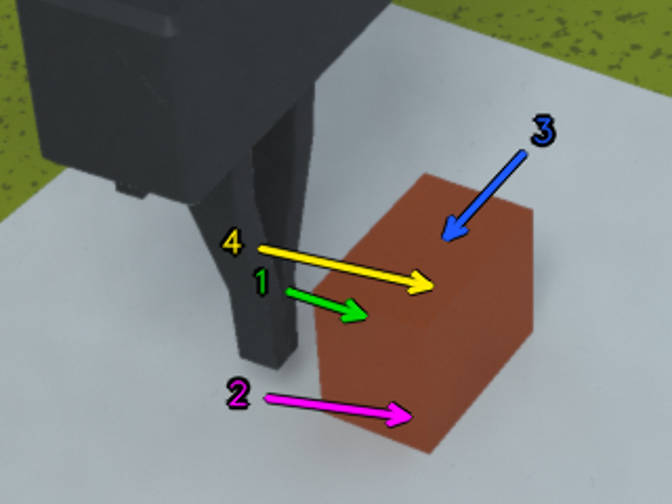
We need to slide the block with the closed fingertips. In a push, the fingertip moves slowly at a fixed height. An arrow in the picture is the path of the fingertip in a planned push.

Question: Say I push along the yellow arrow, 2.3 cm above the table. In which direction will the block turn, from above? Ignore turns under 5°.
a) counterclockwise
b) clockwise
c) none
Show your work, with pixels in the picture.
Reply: The push goes from (261, 248) to (429, 286).
In the picture, it goes mostly right.
The center of mass is at (427, 311). Projected to the push's height, it's at (427, 318).
The push's line passes above the center of mass.
Pushing right, above the center of mass, turns it clockwise.
Answer: b
